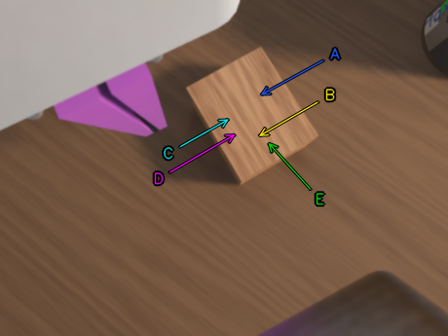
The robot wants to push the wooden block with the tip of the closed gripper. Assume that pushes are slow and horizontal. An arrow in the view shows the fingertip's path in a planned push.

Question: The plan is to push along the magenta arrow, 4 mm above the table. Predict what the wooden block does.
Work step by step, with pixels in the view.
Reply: The push goes from [169, 172] to [234, 135].
In the view, it goes mostly right.
The center of mass is at [249, 119]. Projected to the push's height, it's at [248, 124].
The push's line passes through the center of mass.
Pushing right, through the center of mass, slides it with almost no turn.
Answer: It slides along with almost no turn.
